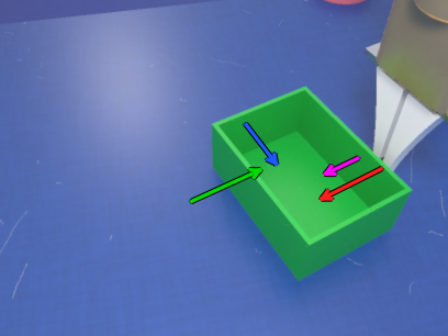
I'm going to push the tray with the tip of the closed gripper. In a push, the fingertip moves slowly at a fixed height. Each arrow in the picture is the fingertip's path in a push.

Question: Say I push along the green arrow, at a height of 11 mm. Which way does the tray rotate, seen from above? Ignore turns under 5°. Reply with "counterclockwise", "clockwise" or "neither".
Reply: clockwise
